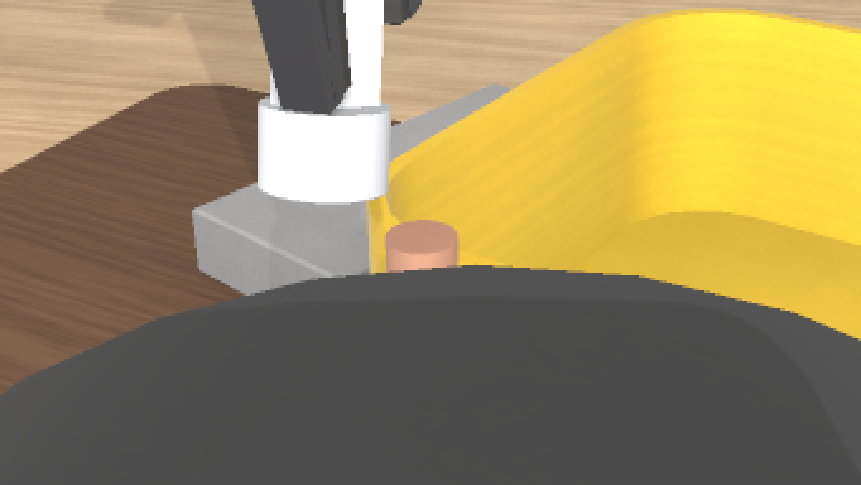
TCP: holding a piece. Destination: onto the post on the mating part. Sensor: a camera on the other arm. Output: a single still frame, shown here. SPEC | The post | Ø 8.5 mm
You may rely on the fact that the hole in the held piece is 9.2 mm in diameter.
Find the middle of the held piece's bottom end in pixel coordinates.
x=323, y=189
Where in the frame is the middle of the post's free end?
x=421, y=236
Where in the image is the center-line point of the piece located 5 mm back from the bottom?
x=324, y=146
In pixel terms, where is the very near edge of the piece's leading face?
x=322, y=203
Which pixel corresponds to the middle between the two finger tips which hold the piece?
x=355, y=53
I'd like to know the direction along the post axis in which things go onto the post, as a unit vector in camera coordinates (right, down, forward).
[0.01, 0.86, 0.50]
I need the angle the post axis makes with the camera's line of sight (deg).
62°
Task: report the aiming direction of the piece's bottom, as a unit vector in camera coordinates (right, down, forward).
[-0.06, 0.96, 0.28]
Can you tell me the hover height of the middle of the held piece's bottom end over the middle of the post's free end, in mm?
4.8 mm
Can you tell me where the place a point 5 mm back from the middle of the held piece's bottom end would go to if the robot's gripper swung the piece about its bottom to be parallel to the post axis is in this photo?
x=320, y=149
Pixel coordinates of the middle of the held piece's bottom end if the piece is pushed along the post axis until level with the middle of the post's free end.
x=325, y=225
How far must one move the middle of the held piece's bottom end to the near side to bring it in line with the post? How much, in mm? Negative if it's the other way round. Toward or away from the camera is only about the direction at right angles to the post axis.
4.0
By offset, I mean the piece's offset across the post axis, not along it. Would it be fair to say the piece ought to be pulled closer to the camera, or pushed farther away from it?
pulled
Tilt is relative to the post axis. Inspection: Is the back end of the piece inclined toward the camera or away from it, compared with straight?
The back end is inclined 13° away from the camera.
